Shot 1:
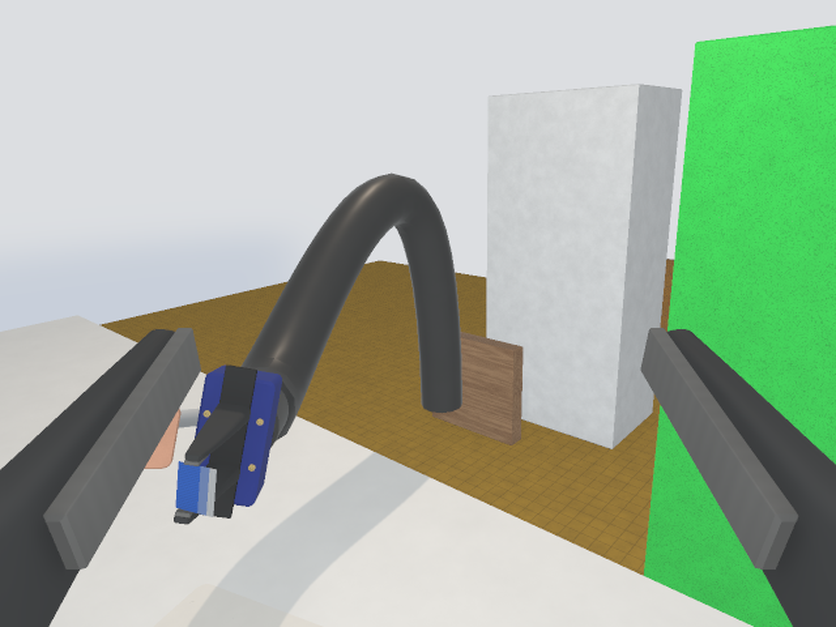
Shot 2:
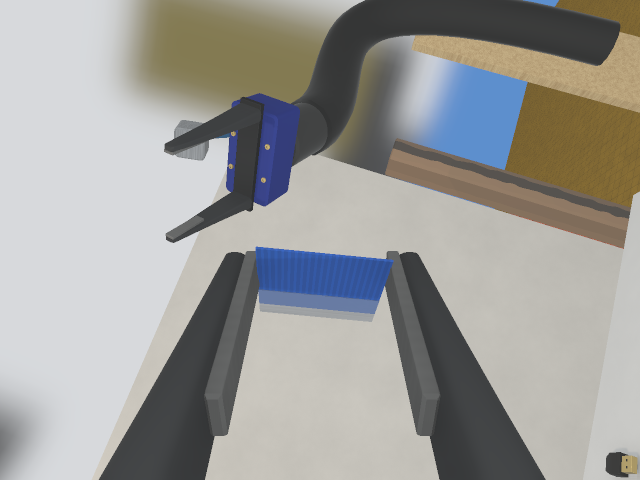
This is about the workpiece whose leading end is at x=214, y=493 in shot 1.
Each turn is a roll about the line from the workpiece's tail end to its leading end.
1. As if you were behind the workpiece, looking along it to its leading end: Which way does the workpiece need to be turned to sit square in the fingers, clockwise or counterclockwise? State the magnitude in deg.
Counterclockwise, 4 deg
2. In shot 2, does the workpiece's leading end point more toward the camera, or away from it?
Away
